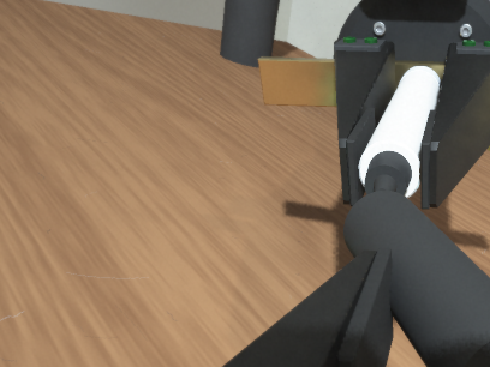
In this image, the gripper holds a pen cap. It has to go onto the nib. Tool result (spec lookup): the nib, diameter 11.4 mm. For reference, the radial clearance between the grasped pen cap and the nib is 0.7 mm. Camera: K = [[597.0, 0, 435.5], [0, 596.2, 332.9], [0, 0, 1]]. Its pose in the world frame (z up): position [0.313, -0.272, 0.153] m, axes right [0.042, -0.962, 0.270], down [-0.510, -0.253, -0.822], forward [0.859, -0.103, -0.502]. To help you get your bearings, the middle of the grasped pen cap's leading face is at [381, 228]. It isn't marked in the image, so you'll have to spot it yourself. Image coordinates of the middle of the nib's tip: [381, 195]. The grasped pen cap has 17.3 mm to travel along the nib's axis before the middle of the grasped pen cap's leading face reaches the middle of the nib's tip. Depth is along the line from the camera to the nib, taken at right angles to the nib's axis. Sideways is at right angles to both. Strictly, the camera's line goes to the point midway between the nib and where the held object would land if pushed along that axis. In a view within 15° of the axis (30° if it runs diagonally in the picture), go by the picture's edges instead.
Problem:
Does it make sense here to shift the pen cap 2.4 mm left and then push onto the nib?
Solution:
Not yet. Swing the pen cap's back end 23° left and 10° to the far side, pivoting on its leading end. Then make that move, and slide it straight on.

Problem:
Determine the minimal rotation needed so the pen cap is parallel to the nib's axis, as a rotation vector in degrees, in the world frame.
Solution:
[1, -7, -24]

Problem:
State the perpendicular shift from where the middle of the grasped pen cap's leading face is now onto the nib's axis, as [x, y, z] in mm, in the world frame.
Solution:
[0.0, 2.4, 0.1]

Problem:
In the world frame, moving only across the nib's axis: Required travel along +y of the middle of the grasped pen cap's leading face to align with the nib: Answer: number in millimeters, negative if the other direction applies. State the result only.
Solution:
2.4

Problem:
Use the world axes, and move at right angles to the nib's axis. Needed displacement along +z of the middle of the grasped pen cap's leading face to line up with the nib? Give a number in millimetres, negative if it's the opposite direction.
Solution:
0.1
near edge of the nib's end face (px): [383, 188]
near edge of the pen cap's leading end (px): [392, 190]
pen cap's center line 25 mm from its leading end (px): [424, 279]
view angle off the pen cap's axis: 28°
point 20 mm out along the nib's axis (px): [368, 230]
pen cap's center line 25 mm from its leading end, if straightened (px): [363, 285]
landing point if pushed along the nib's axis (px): [391, 198]
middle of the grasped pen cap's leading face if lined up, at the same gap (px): [370, 224]
